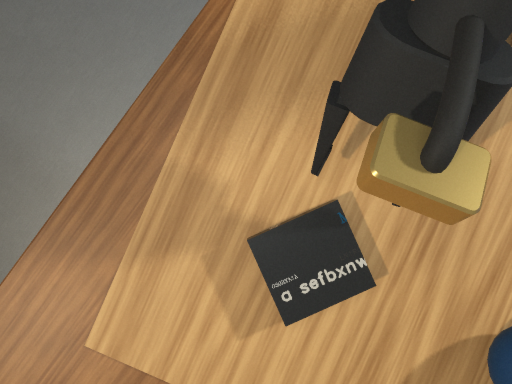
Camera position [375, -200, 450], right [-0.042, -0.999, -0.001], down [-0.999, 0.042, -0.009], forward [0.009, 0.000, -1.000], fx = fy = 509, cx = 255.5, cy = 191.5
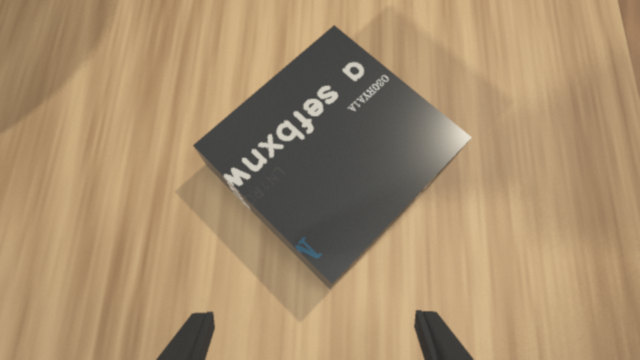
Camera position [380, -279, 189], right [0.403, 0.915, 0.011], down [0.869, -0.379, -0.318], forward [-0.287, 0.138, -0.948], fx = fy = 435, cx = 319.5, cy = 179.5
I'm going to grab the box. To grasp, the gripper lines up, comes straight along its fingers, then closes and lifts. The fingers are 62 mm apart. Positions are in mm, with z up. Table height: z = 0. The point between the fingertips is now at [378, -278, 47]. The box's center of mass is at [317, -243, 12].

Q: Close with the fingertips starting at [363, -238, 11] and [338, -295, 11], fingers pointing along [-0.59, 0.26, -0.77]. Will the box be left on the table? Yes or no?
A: Yes
